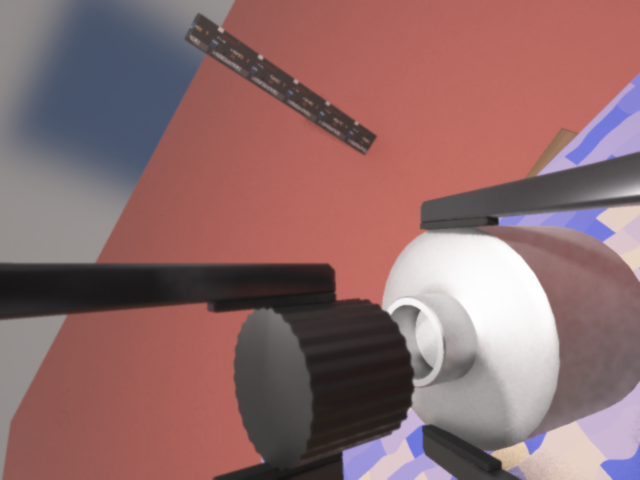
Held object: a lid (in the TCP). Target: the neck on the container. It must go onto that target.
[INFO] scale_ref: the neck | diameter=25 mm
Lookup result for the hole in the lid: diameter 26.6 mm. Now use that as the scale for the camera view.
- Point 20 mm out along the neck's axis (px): (351, 351)
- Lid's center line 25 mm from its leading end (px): (273, 385)
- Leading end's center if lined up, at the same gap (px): (347, 352)

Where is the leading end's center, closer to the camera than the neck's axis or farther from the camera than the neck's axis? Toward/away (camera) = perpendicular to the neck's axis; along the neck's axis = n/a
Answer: Closer

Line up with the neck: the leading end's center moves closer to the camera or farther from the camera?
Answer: Farther
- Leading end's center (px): (364, 366)
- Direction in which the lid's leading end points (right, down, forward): [0.81, 0.00, 0.59]
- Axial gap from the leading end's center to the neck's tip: 2.14 cm
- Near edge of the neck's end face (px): (441, 335)
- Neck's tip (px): (410, 341)

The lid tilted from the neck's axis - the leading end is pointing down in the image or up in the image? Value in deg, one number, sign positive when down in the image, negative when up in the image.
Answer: -1
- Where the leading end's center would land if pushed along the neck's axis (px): (428, 353)
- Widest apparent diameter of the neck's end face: 89 px
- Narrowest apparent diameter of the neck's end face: 59 px
